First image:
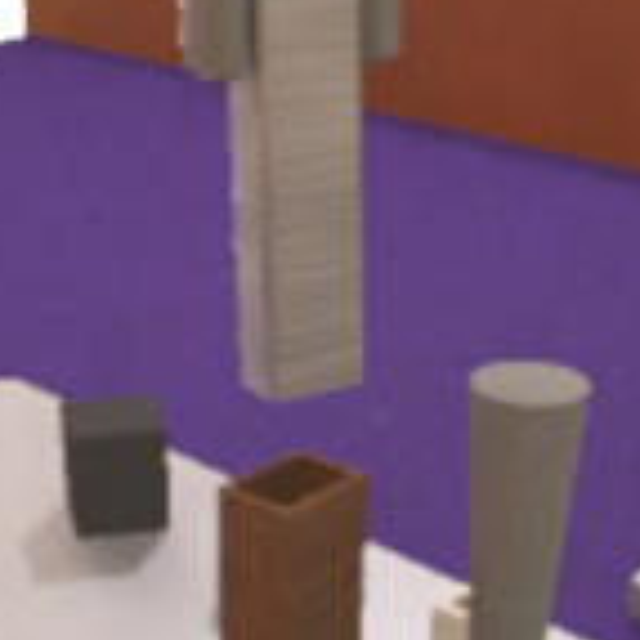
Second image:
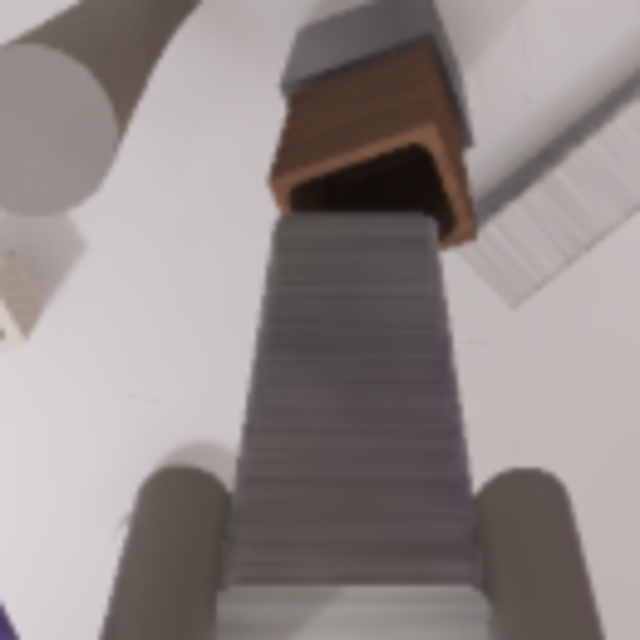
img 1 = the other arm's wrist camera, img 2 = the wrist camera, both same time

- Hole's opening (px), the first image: (293, 480)
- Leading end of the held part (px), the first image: (302, 381)
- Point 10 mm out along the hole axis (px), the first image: (293, 438)
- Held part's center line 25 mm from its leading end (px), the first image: (299, 267)
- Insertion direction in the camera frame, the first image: [0.00, 0.87, 0.49]
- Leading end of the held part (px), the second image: (354, 266)
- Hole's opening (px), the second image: (372, 210)
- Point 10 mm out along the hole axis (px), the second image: (371, 233)
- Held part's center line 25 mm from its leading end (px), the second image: (354, 346)
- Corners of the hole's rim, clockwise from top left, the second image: (281, 188), (426, 137), (462, 232), (320, 281)
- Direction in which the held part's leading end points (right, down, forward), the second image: [-0.01, -0.31, 0.95]
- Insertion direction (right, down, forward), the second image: [0.02, -0.28, 0.96]
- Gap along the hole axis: 23 mm
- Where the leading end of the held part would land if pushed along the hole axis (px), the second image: (359, 212)
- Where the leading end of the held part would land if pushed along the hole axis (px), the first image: (301, 478)
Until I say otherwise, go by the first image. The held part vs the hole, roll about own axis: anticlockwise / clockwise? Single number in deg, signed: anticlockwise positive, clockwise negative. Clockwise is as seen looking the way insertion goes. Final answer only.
-21.2
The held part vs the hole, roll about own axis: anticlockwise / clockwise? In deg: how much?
Clockwise, 21.2°
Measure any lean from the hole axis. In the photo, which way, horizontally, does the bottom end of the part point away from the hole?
Right
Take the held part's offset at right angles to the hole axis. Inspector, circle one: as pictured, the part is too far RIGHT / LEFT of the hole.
Right
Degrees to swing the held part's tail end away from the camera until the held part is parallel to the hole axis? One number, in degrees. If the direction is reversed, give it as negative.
-0.6
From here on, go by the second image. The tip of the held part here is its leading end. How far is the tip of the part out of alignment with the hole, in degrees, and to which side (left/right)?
1.7 degrees, left
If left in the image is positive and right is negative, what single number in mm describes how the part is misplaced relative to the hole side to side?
+2 mm
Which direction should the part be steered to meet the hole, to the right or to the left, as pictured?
It should be steered to the right.
